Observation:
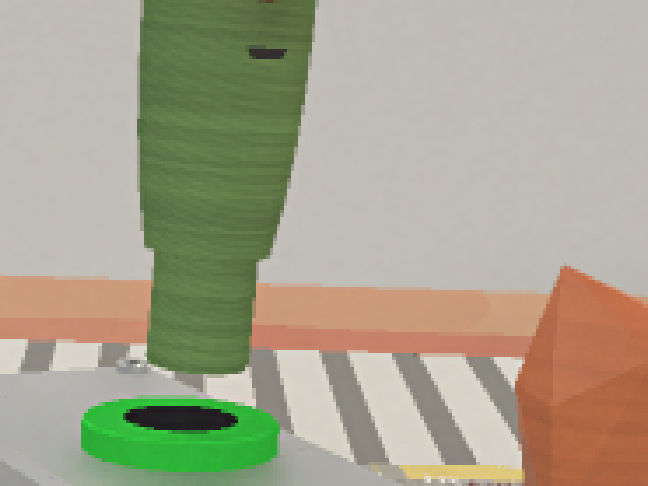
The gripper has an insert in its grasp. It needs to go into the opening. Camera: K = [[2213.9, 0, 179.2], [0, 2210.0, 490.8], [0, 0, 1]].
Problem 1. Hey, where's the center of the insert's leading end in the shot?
x=196, y=364

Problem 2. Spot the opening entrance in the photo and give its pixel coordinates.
x=180, y=417

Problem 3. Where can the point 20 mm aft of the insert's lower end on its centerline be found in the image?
x=209, y=222

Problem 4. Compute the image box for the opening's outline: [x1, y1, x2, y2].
[122, 404, 238, 431]

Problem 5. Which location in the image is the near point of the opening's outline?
x=179, y=431

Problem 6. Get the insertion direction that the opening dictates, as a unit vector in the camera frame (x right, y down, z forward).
[-0.04, 0.96, 0.26]

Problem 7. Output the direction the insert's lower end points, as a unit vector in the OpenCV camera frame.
[-0.09, 0.97, 0.25]

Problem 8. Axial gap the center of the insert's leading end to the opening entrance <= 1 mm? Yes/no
No

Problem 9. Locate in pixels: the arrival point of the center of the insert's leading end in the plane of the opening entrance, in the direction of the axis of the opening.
x=194, y=421

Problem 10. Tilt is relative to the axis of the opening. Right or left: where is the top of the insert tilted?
right

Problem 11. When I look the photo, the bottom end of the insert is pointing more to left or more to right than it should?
left
